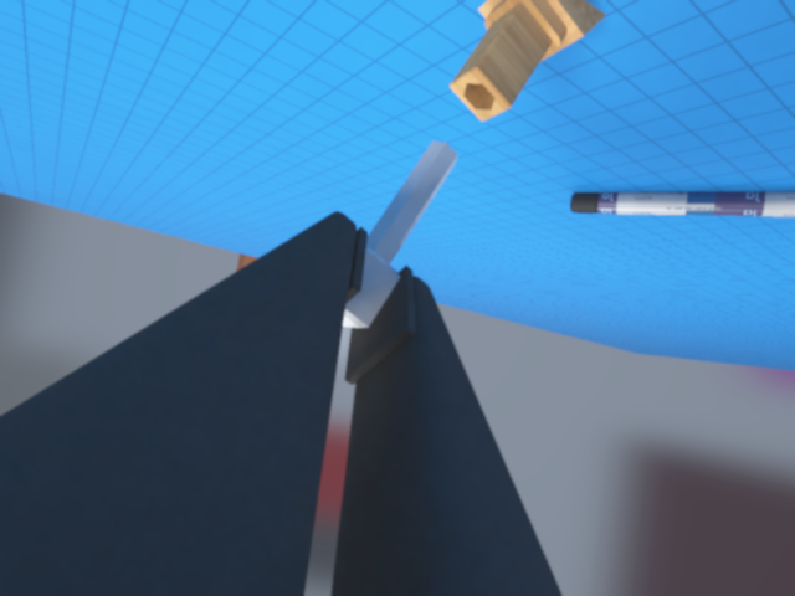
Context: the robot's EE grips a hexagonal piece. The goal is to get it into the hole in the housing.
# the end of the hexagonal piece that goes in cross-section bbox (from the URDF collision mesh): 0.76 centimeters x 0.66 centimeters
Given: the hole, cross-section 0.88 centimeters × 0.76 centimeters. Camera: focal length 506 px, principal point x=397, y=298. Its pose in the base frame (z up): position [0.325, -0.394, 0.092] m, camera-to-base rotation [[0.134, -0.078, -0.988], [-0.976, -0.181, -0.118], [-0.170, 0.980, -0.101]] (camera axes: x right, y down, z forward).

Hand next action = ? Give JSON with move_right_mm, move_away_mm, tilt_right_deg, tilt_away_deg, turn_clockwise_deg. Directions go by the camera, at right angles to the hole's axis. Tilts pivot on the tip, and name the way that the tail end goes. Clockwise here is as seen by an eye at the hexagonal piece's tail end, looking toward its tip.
{"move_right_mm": -0.4, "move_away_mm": 0.0, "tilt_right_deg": 0, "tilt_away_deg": 0, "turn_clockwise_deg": 0}

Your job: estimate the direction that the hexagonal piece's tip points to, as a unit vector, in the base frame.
[-0.15, -0.39, -0.91]

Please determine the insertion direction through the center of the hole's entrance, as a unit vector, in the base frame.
[-0.14, -0.39, -0.91]

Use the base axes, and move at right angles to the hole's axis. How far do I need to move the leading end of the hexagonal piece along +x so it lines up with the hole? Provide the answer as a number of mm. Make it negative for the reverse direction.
0.0

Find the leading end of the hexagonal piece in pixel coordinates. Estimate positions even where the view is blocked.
x=444, y=152

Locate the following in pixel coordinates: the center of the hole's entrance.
x=478, y=96

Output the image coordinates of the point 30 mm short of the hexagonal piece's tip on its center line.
x=375, y=255

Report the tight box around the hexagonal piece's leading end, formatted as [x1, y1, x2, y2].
[431, 141, 457, 163]

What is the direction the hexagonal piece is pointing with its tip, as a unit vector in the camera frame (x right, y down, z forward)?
[0.51, -0.81, 0.28]

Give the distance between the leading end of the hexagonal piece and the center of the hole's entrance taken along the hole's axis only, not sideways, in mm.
17.8 mm

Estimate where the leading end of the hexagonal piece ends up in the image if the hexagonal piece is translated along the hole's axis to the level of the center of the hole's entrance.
x=480, y=98

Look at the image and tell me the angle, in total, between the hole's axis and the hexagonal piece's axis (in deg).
0°
